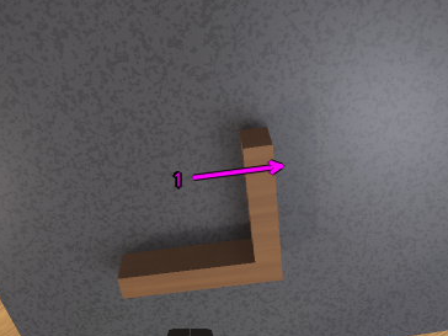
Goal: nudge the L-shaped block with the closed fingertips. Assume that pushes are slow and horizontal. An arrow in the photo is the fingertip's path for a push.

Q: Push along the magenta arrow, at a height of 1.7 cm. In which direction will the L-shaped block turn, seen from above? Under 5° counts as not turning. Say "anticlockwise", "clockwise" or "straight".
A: clockwise

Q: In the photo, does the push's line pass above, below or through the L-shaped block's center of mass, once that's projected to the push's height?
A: Above it

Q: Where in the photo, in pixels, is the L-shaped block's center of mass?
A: (224, 238)

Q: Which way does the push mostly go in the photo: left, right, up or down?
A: right
